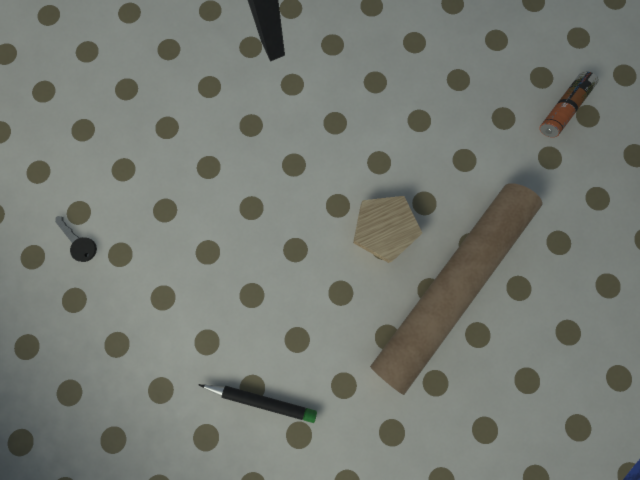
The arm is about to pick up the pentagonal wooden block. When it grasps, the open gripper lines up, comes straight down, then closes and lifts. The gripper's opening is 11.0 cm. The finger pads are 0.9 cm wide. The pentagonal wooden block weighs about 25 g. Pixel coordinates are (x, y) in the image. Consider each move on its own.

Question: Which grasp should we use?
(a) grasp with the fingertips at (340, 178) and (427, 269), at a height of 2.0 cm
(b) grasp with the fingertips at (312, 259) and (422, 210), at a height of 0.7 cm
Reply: (b)

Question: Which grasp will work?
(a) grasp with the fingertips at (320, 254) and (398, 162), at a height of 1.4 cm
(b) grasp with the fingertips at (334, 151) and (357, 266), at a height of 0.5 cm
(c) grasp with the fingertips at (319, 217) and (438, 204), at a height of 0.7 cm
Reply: (c)

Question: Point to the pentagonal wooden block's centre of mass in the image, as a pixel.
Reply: (385, 227)

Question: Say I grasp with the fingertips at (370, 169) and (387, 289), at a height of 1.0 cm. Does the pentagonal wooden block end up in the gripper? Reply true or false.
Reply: true

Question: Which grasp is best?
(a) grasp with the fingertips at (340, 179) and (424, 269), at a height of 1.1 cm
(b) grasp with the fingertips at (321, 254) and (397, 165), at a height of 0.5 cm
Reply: (a)

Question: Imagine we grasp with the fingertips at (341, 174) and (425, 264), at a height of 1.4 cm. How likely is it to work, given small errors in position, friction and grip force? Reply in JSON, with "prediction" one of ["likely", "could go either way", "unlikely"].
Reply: {"prediction": "likely"}

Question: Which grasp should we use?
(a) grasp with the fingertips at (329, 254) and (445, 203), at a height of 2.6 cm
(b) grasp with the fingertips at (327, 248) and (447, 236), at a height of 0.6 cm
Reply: (b)
